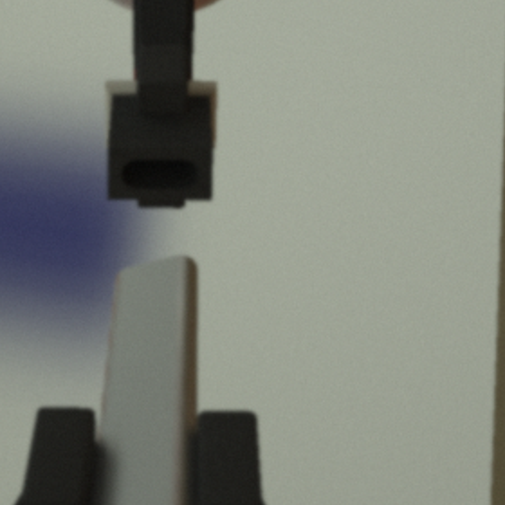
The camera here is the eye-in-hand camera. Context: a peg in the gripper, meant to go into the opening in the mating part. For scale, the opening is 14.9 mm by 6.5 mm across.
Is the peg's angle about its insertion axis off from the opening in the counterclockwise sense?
Yes.

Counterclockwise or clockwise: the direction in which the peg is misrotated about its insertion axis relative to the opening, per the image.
counterclockwise

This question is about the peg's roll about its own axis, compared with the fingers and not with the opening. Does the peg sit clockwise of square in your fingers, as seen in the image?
No

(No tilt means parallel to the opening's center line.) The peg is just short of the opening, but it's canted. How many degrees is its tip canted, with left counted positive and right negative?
-2°

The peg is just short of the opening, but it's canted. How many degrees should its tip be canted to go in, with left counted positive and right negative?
+2°

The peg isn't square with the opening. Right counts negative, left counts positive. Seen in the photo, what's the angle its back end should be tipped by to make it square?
-2°

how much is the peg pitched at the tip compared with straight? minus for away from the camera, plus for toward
-2°

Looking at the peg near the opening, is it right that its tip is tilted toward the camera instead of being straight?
No
